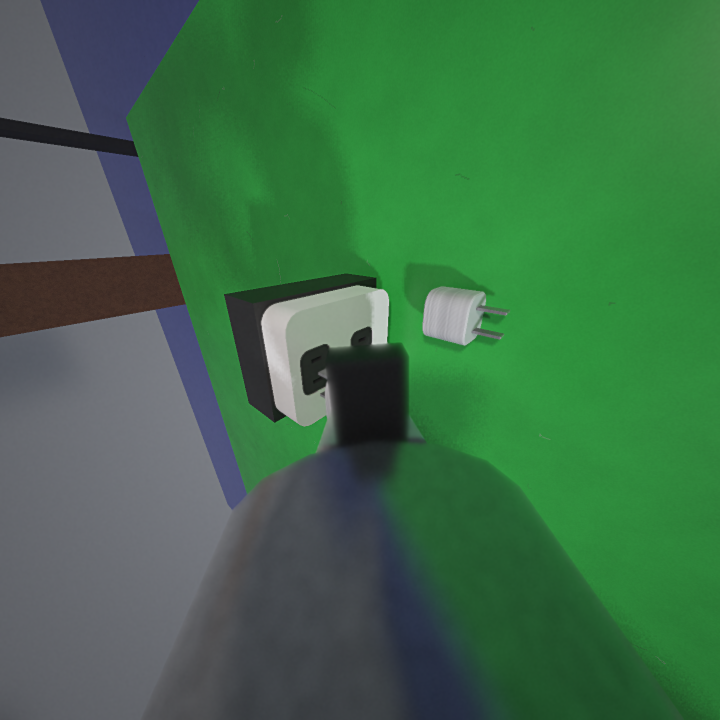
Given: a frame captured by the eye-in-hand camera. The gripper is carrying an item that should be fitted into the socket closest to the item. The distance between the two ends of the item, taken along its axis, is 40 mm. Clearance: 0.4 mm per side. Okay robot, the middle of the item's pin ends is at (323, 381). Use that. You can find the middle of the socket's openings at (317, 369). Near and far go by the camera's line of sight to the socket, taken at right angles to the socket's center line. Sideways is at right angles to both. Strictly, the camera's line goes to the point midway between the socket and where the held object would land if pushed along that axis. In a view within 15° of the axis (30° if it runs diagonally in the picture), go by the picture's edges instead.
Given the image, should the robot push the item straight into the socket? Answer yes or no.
No. Move the item 4.2 mm up in the image and 2.2 mm farther from the camera. Then slide it straight in.
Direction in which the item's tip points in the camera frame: [-0.76, -0.29, 0.58]
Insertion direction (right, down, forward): [-0.76, -0.29, 0.58]
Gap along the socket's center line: 9.6 mm
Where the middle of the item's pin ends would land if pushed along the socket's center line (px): (311, 375)
